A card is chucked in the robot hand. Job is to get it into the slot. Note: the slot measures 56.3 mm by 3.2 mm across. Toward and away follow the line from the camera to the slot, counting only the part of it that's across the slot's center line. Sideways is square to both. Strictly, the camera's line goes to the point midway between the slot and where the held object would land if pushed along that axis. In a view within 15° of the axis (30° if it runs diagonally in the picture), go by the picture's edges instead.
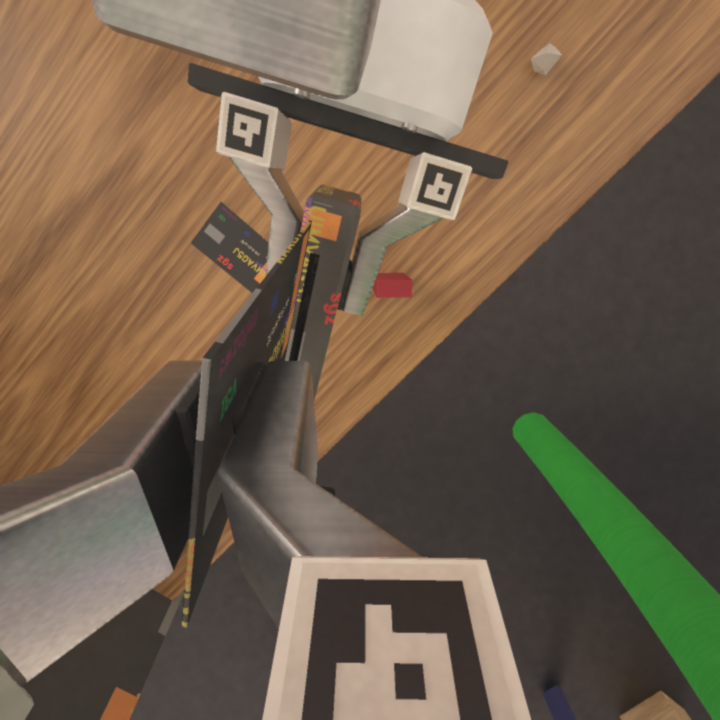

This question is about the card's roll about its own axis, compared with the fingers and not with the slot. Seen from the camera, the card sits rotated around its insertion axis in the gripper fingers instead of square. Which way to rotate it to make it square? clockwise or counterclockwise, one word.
counterclockwise
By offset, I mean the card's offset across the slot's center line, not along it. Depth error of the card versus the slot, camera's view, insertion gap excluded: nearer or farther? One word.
nearer
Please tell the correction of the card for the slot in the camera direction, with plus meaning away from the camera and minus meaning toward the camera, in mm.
+10.9 mm
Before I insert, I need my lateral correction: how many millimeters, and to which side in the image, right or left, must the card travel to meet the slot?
4.7 mm, right
